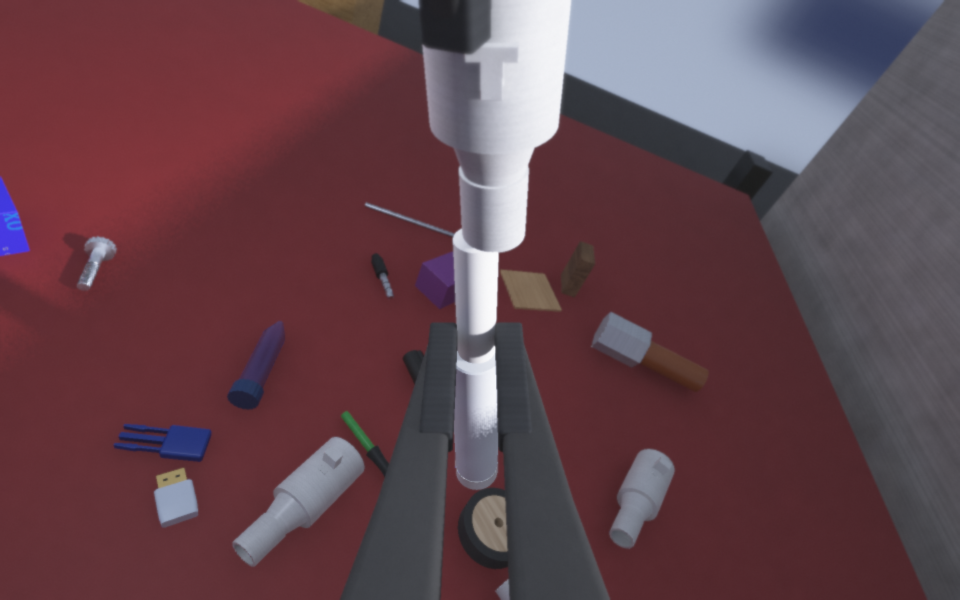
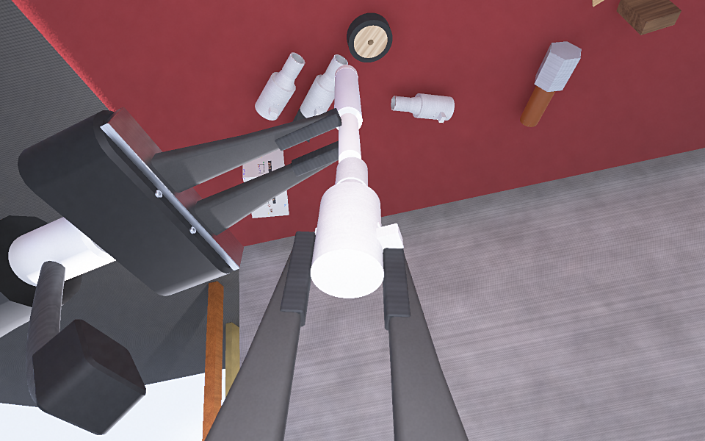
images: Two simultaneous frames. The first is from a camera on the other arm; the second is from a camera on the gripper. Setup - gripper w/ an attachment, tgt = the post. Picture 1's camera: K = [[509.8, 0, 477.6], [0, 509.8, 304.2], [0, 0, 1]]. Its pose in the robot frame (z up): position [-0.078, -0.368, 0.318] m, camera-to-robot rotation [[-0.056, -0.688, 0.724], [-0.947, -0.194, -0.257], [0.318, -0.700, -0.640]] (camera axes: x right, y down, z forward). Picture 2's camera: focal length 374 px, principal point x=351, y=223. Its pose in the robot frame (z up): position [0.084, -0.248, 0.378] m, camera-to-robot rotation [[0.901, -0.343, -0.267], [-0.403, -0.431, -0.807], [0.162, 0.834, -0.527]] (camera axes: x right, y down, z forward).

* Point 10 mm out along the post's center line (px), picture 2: x=350, y=172
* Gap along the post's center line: 0.06 cm
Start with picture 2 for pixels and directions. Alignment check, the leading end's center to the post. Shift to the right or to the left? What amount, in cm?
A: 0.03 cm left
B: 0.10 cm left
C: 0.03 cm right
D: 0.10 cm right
B
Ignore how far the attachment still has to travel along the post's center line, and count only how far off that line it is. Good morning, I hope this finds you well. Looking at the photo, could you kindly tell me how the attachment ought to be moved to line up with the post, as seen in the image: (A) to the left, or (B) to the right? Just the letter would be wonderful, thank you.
A
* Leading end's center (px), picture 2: x=352, y=170
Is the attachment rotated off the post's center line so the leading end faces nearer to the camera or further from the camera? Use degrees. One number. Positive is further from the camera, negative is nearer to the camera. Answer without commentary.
-0.1
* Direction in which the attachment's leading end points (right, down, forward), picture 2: [0.03, -0.66, 0.75]
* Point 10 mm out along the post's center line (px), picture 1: x=475, y=202
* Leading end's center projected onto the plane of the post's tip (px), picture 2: x=352, y=169
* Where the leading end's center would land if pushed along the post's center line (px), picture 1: x=493, y=234
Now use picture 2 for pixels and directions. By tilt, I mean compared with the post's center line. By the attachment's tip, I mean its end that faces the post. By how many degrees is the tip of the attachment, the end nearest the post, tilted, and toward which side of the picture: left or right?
3.1° to the right
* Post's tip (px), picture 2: x=350, y=162
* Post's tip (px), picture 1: x=475, y=233
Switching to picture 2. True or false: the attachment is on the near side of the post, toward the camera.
False
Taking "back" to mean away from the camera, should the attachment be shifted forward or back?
forward
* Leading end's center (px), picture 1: x=493, y=233
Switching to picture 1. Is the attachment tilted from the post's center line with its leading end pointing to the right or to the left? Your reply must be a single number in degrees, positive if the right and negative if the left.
1.0
